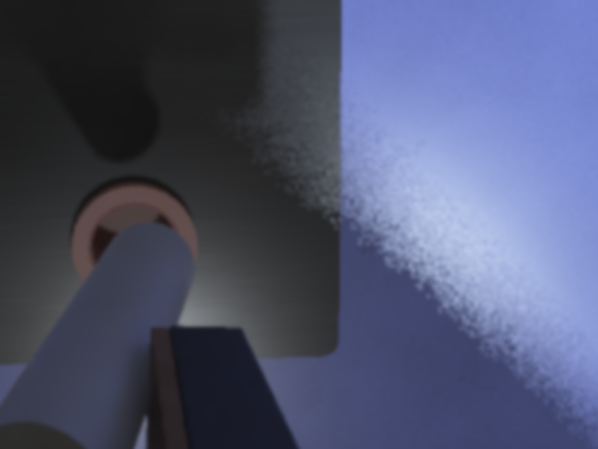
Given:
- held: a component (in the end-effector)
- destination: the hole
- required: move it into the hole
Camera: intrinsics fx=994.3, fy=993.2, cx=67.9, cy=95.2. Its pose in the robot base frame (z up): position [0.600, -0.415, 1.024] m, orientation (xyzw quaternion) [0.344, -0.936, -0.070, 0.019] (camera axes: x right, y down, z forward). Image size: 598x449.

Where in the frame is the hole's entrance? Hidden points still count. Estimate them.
[134, 247]
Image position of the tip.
[149, 266]
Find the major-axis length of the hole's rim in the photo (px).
85 px
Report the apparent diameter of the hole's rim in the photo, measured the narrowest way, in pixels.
82 px
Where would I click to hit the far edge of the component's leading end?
[158, 309]
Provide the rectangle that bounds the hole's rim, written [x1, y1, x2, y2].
[92, 206, 177, 288]
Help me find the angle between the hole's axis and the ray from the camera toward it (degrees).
17°
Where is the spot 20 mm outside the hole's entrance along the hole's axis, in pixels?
[141, 285]
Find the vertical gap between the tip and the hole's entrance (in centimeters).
2.82 cm
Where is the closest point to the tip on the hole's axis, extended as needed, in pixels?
[145, 304]
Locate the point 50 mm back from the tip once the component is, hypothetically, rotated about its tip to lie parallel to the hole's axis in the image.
[185, 427]
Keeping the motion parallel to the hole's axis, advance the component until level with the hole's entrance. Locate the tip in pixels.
[138, 215]
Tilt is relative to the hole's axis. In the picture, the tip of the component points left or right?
right
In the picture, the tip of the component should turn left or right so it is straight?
left
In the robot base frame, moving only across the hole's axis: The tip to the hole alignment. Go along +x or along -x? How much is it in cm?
-x, 0.33 cm
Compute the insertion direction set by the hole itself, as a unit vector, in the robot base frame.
[0.00, 0.00, -1.00]
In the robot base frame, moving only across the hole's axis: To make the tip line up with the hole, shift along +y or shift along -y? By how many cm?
+y, 0.49 cm
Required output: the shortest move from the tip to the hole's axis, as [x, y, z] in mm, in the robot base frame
[-3.3, 4.9, 0.0]
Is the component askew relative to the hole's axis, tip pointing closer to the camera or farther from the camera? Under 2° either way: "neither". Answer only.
farther
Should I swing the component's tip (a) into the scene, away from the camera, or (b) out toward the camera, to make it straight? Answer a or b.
b
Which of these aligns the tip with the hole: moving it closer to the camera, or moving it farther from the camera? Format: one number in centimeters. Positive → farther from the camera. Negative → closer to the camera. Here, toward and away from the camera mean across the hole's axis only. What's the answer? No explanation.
0.56
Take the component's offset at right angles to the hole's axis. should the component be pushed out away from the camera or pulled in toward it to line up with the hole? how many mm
pushed out away from the camera, 5.6 mm
